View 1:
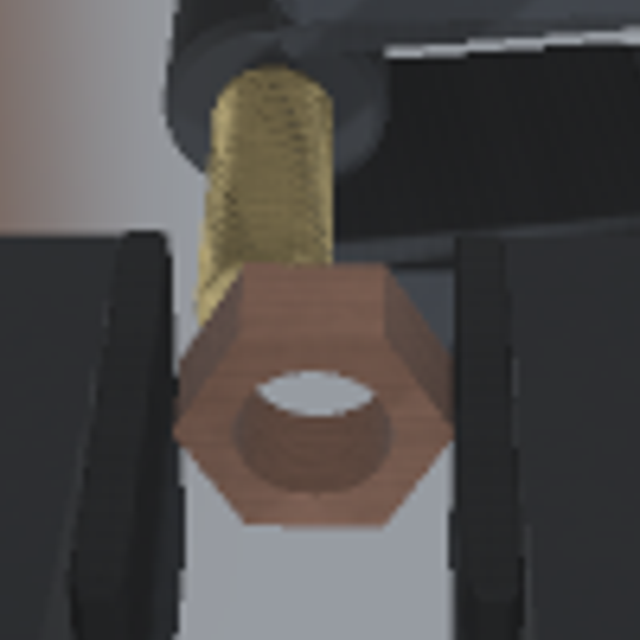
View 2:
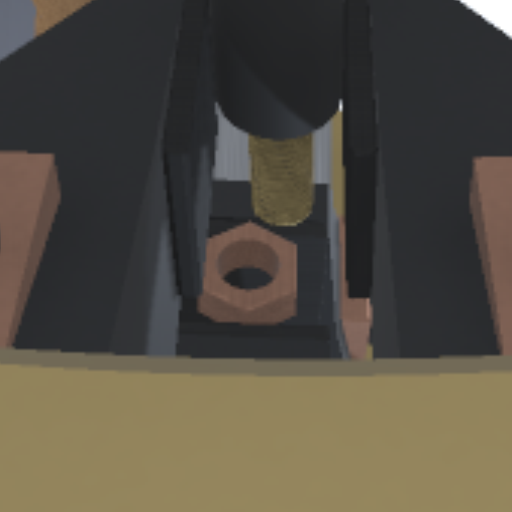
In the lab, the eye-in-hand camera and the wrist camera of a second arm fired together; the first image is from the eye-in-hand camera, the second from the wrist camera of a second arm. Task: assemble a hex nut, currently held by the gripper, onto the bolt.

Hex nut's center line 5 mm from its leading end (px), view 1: [313, 432]
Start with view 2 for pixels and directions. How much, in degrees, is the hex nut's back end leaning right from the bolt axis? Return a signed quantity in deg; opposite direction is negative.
-2.7
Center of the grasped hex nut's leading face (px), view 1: [316, 356]
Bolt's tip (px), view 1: [261, 315]
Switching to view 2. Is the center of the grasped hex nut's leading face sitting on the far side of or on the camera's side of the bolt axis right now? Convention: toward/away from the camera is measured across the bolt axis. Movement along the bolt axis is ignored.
Camera's side
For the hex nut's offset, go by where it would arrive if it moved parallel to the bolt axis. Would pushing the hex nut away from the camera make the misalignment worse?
No
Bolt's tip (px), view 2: [282, 202]
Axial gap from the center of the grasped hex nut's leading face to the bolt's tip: 0.69 cm
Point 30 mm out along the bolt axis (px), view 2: [288, 355]
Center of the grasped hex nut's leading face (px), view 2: [248, 264]
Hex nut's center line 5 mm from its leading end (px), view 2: [247, 290]
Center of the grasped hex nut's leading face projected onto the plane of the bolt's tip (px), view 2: [245, 224]
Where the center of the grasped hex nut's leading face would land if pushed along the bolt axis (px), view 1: [320, 252]
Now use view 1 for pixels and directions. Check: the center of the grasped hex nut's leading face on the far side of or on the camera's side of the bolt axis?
Camera's side
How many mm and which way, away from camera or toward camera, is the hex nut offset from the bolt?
3.6 mm toward the camera.
